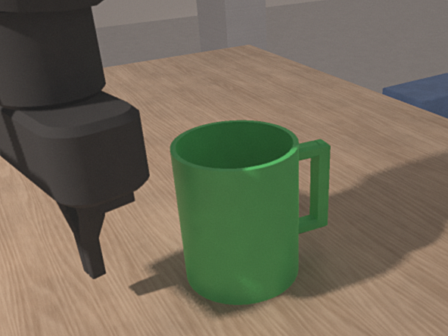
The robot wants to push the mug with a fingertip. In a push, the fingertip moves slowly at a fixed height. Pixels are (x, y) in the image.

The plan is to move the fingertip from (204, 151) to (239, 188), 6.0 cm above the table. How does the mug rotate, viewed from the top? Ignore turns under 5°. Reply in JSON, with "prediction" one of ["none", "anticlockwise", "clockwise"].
{"prediction": "none"}
